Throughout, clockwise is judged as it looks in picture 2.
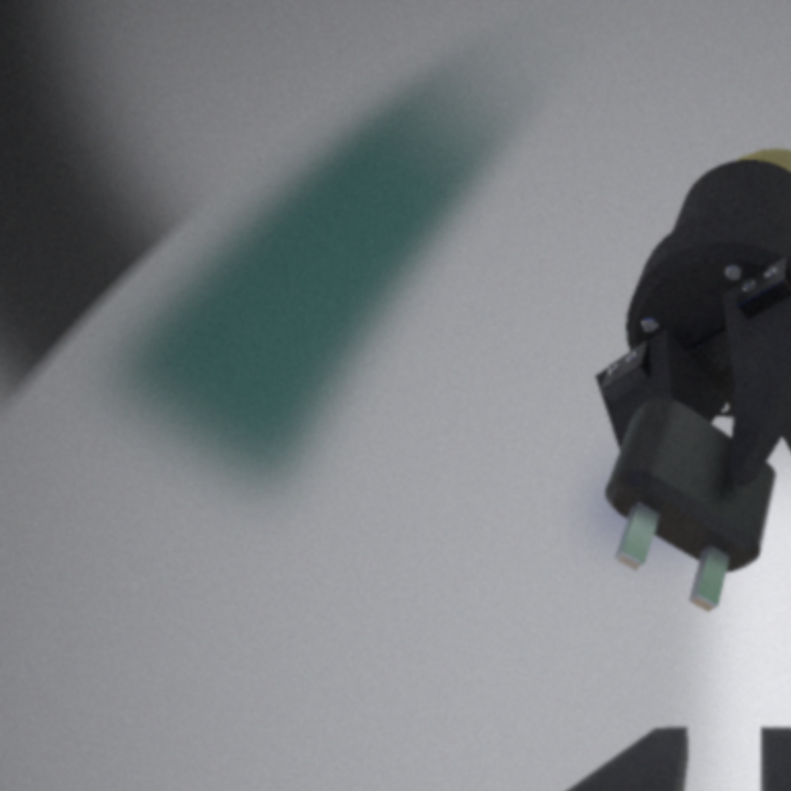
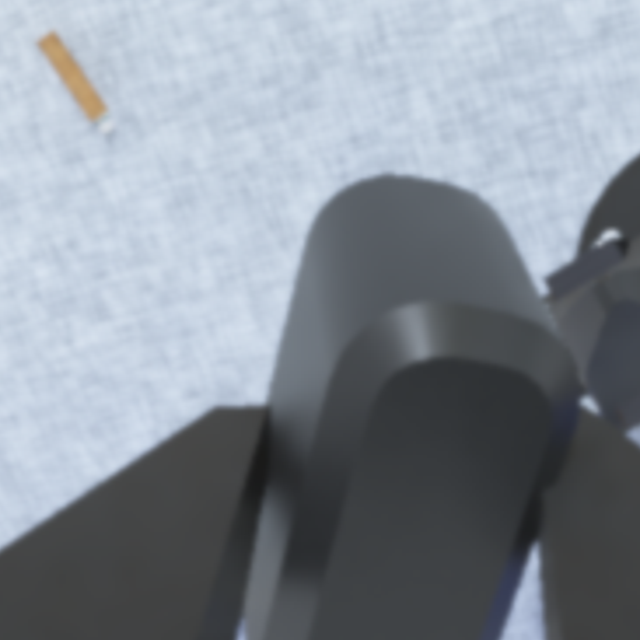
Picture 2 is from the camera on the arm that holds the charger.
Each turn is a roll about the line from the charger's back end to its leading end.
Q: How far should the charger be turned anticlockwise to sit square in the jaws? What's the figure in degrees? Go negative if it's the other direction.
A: 16
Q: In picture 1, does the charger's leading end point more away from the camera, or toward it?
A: Toward
